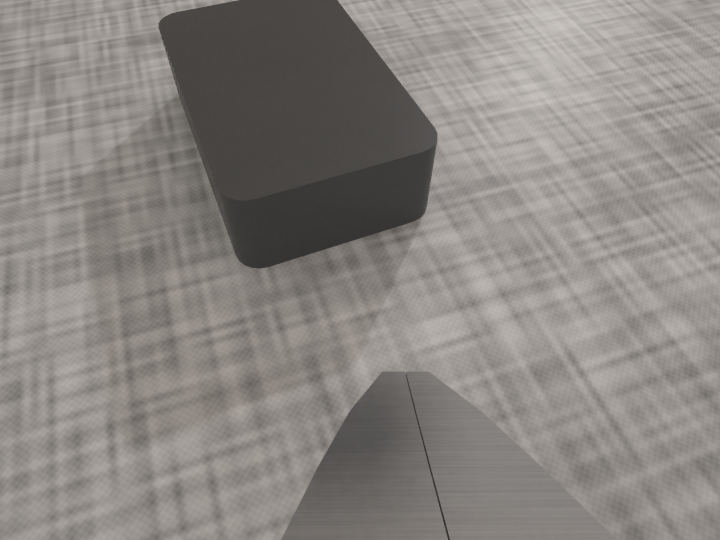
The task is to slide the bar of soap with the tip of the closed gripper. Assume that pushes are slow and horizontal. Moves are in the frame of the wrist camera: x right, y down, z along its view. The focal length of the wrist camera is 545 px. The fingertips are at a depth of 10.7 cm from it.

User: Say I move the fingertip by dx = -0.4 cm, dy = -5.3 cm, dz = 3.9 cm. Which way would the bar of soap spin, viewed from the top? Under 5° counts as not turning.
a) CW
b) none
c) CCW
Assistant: c

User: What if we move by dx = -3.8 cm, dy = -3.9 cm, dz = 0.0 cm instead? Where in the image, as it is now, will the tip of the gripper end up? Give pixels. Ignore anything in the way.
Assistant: (209, 209)

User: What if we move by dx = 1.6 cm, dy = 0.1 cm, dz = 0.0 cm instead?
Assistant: (485, 414)
